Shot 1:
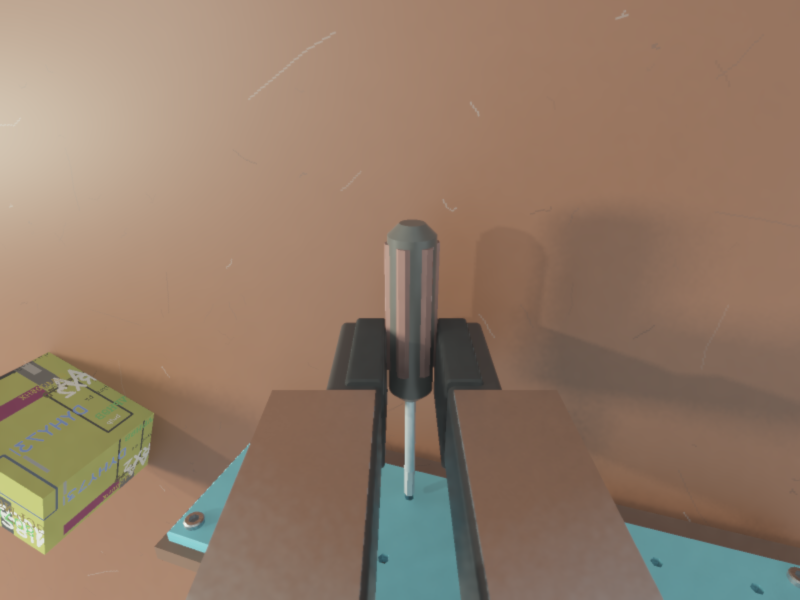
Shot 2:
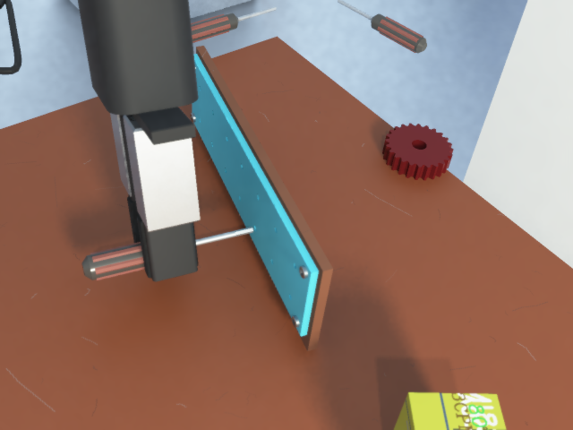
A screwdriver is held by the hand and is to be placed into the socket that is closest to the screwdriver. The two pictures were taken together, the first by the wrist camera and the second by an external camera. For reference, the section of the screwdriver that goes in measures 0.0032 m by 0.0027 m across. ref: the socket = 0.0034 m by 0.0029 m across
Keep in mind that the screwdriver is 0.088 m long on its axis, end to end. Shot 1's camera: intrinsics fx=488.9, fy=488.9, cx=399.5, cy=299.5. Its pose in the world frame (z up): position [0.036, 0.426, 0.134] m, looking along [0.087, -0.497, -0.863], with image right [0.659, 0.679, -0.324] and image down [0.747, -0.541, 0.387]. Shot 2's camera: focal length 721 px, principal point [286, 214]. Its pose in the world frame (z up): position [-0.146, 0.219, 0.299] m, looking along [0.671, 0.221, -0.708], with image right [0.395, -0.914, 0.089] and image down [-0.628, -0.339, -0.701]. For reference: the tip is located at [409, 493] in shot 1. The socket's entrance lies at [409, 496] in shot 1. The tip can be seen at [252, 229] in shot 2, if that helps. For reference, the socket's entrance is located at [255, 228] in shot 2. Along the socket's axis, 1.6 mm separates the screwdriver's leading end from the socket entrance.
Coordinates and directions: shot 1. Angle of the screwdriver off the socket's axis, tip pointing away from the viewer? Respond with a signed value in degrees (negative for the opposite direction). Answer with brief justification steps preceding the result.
If it were straight, the screwdriver would be seen about 44° from end-on
It's seen about 44° from end-on
Its rear end leans 44 - 44 = 0°
Answer: 0

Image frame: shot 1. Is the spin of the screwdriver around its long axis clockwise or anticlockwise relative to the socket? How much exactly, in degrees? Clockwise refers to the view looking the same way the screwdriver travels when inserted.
Can't tell exactly from this view: probably between 3° clockwise and 28° anticlockwise. A closer look or another angle would help.
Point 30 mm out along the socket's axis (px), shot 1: [410, 420]
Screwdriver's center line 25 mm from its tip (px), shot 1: [410, 430]
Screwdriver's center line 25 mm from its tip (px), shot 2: [207, 240]
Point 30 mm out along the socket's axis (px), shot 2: [201, 241]
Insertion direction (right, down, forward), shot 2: [0.92, -0.21, 0.33]
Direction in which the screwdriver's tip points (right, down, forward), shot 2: [0.92, -0.21, 0.33]
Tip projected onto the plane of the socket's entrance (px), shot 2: [255, 228]
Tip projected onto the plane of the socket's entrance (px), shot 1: [409, 496]
